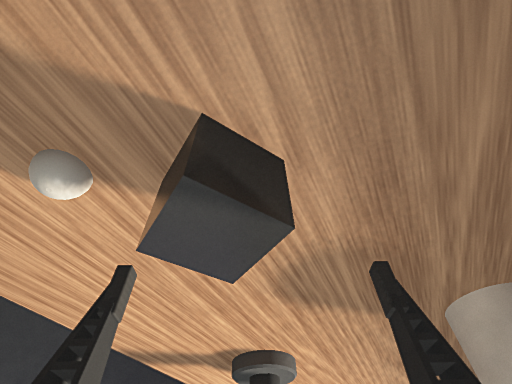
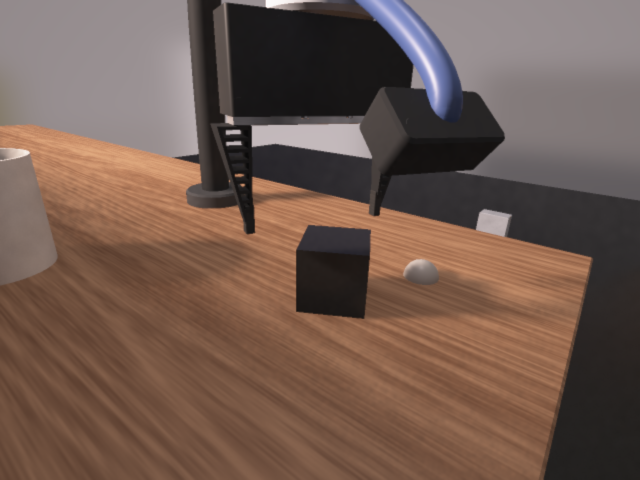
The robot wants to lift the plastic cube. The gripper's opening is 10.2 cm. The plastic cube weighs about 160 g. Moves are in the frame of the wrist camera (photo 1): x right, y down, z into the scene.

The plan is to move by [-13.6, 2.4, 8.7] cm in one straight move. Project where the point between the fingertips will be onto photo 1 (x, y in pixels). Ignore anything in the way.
[71, 268]

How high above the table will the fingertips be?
2.2 cm

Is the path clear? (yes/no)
no

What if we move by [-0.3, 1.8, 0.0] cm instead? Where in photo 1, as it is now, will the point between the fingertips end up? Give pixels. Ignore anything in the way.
[245, 310]

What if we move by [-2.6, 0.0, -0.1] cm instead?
[194, 268]
